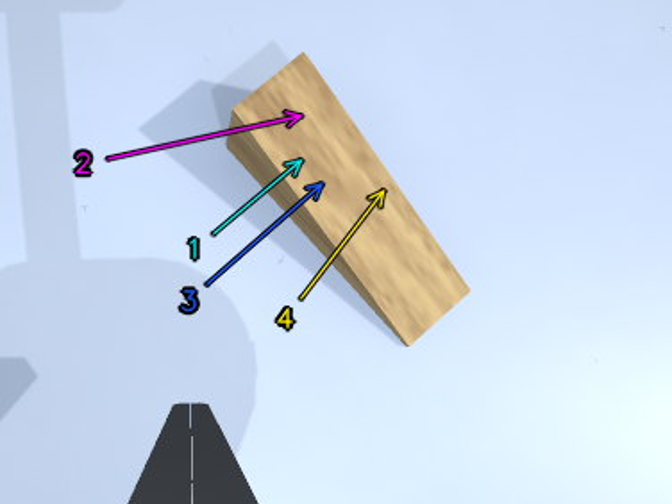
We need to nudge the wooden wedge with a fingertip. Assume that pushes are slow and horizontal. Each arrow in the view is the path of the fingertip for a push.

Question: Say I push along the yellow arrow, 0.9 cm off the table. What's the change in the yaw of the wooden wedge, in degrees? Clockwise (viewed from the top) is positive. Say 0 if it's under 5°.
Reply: -39
